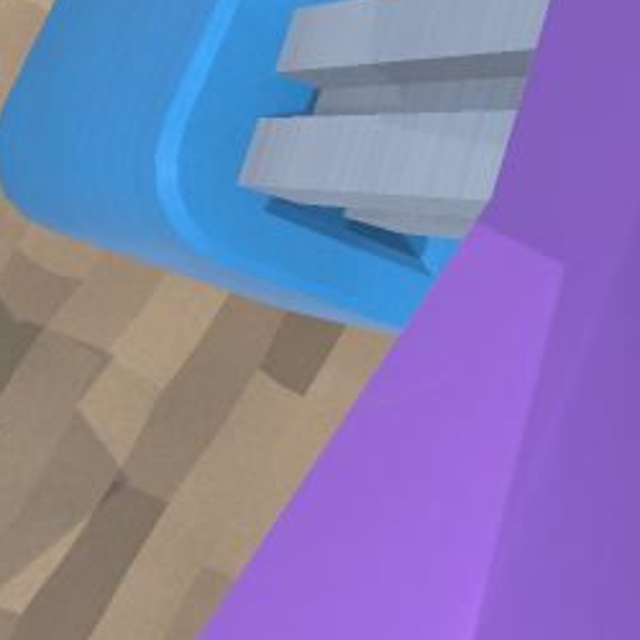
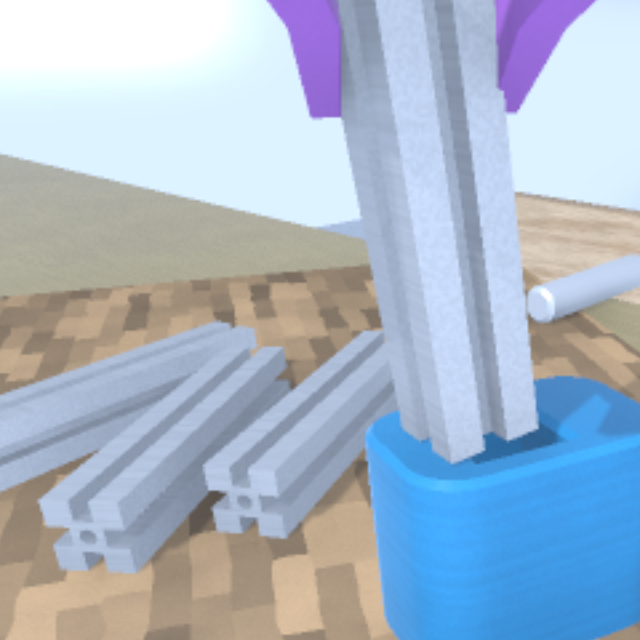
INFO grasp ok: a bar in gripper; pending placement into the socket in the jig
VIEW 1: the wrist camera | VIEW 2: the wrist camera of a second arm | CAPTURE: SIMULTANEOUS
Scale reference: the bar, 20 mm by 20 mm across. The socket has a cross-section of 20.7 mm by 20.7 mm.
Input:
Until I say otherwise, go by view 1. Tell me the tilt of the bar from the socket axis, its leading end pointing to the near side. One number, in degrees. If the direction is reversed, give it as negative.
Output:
-5.7

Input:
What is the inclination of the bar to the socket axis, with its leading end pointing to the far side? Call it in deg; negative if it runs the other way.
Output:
5.7

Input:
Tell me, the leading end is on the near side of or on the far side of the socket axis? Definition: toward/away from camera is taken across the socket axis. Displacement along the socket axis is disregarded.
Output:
Near side

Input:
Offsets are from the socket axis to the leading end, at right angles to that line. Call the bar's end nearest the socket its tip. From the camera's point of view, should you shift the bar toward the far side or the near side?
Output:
The far side

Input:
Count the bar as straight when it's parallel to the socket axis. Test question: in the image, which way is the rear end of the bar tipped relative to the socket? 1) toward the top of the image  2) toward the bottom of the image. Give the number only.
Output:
1

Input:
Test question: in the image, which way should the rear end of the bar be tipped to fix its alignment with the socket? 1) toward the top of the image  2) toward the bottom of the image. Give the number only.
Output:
2

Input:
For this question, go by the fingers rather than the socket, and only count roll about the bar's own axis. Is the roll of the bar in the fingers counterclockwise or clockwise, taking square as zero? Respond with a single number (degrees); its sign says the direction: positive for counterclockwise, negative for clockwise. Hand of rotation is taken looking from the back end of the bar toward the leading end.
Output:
21.1

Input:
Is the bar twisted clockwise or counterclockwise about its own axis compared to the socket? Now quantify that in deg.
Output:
4.5 degrees counterclockwise

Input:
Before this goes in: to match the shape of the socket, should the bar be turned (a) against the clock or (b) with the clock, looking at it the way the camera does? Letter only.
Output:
b

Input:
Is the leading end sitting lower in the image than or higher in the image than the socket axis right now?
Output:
Higher

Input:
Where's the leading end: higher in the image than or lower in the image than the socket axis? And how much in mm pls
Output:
2.6 mm higher

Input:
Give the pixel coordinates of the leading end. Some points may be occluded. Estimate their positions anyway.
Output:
(349, 123)

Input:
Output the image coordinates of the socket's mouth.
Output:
(391, 148)

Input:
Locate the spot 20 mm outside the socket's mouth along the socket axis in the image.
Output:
(498, 156)

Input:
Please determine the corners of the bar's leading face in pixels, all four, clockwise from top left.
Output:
(295, 8), (449, 70), (400, 233), (236, 184)

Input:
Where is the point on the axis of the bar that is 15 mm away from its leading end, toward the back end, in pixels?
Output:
(415, 122)

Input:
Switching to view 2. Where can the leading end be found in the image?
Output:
(469, 428)

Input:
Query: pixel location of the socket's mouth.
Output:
(501, 428)

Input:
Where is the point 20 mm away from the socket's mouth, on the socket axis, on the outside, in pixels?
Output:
(499, 334)

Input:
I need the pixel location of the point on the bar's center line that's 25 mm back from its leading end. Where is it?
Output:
(451, 309)

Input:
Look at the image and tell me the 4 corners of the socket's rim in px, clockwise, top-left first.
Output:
(434, 421), (520, 402), (571, 435), (479, 459)

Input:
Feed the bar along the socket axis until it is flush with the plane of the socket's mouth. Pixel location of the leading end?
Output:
(469, 435)

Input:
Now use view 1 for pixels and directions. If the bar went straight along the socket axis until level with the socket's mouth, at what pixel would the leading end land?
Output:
(341, 123)
